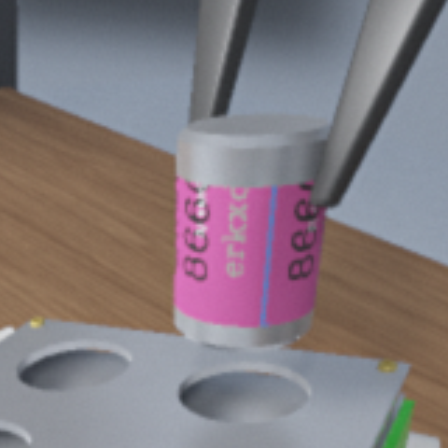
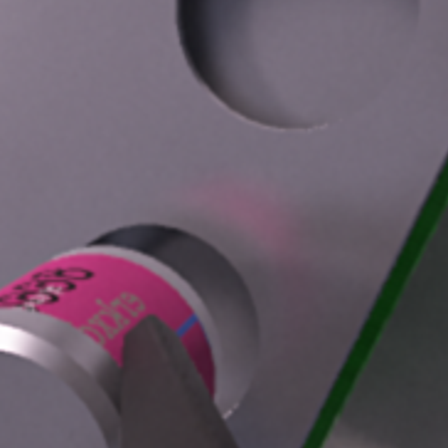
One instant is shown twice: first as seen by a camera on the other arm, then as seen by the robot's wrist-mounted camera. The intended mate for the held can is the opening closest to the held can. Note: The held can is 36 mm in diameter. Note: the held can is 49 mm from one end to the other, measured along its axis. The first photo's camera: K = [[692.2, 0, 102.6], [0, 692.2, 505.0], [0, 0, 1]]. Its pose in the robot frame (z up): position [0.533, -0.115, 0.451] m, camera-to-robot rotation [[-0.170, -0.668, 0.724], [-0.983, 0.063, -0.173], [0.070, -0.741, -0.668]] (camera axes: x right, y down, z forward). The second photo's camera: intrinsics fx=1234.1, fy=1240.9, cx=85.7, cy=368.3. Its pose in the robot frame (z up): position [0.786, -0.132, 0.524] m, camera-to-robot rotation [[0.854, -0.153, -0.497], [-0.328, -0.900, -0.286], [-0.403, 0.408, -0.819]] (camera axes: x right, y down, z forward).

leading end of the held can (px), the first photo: (242, 327)
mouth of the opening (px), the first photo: (243, 390)
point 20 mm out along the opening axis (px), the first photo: (244, 323)
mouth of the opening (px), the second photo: (151, 334)
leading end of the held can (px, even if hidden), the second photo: (113, 357)
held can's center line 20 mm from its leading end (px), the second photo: (69, 398)
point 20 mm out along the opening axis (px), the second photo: (113, 363)
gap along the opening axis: 0.0191 m
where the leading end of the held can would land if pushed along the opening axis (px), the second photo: (149, 331)
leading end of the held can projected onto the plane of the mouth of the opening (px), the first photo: (240, 391)

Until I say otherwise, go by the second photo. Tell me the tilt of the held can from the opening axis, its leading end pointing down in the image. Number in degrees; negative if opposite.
-3

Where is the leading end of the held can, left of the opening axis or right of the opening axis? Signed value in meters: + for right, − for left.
-0.0004

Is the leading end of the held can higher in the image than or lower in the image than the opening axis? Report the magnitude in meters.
0.0006 m higher

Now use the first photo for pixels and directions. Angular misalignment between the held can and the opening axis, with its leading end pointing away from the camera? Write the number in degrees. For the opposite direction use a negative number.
-1
